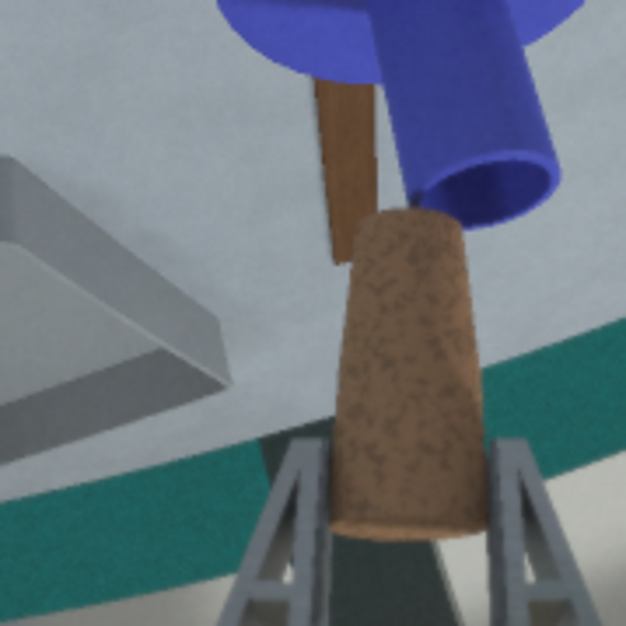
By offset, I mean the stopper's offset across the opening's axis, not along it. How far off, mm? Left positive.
11 mm

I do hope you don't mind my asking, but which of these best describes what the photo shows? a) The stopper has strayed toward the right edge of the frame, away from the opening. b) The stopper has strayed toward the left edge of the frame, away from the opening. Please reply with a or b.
b

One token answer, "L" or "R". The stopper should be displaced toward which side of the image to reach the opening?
R

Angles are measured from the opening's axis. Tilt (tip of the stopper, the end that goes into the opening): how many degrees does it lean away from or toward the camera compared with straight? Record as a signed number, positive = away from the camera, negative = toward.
3°

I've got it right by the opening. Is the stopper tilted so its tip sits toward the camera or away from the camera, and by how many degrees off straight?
Tip away from the camera, 3°

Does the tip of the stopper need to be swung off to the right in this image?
No.

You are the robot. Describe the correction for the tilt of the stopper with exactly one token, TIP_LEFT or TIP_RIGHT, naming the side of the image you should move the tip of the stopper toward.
TIP_LEFT

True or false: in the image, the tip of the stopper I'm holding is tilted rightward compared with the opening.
True
